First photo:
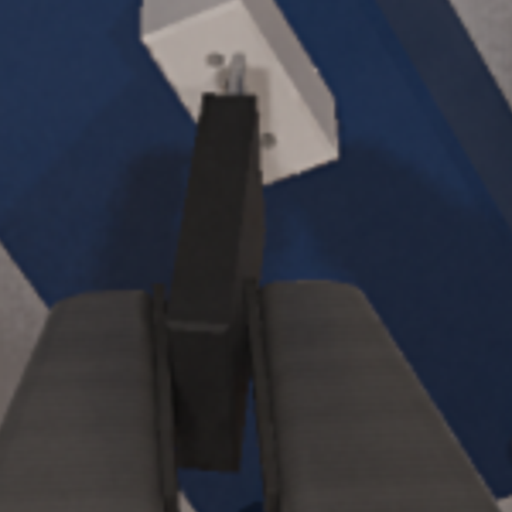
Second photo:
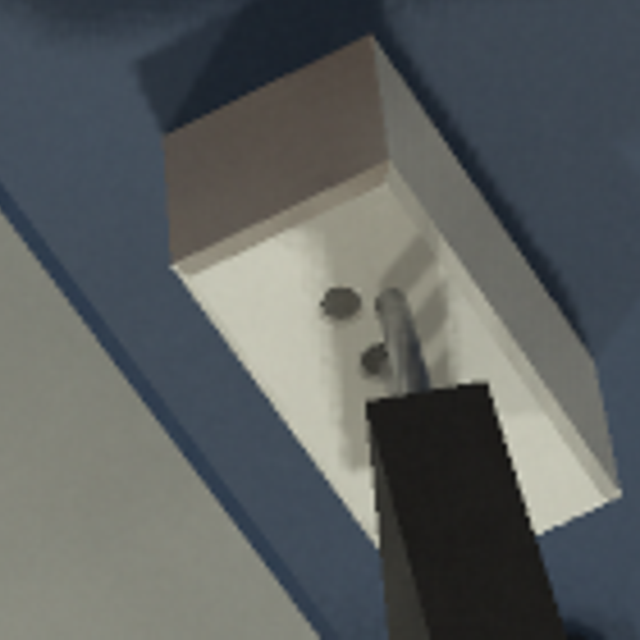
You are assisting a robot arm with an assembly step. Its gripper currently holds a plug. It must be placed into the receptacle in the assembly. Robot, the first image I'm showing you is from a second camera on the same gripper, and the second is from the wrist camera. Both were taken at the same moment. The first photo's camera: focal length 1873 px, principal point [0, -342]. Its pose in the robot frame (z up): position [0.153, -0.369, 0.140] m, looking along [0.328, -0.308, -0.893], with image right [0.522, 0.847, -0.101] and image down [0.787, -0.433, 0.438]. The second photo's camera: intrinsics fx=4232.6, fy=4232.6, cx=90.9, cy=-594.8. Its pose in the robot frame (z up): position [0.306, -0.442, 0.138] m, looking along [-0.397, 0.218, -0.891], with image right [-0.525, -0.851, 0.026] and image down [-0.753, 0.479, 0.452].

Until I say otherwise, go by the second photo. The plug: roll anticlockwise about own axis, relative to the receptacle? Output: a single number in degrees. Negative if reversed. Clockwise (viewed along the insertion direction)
-24
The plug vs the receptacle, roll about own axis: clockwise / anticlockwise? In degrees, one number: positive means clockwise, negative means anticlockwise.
24
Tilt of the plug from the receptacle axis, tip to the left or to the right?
Left
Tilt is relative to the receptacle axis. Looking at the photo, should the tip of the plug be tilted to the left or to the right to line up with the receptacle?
To the right.
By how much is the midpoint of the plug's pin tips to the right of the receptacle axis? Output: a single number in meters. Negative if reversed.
-0.0001
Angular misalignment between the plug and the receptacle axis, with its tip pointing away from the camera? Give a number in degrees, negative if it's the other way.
-1
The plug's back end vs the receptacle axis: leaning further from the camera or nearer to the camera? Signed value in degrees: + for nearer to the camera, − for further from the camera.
-1
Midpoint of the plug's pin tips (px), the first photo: [242, 103]
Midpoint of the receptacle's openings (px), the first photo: [240, 101]
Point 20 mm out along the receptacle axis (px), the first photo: [245, 321]
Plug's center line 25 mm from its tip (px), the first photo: [205, 382]
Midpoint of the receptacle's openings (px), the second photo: [401, 391]
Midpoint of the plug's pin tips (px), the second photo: [399, 398]
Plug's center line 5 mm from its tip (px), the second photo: [431, 511]
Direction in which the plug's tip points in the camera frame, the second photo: [-0.12, -0.46, 0.88]
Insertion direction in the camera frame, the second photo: [-0.03, -0.45, 0.89]
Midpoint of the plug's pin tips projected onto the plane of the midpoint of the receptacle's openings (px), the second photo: [398, 392]
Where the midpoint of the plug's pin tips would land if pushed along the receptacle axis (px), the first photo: [242, 101]
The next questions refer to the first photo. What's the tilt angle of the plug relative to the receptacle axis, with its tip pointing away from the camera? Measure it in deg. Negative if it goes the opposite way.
1
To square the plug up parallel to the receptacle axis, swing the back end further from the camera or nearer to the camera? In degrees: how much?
Further, 1 degree
